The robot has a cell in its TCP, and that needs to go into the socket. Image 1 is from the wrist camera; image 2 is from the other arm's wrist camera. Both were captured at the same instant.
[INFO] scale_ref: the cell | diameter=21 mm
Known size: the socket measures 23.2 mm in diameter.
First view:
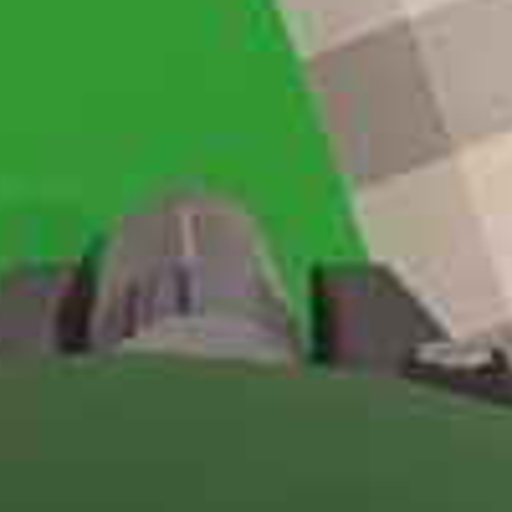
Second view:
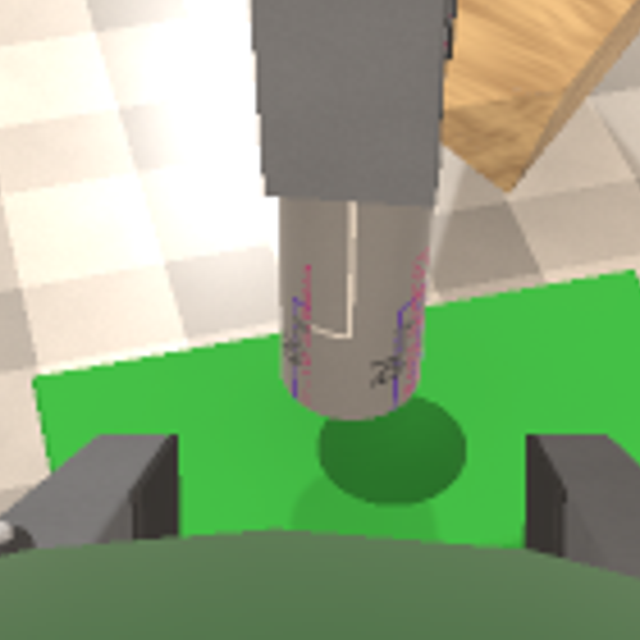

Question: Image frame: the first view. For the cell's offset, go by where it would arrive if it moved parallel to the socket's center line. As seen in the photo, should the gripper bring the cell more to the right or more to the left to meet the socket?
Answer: It should bring it more to the left.
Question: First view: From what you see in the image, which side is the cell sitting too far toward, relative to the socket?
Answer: The right
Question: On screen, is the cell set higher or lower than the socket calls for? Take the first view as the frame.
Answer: higher
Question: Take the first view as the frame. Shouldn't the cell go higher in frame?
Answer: No
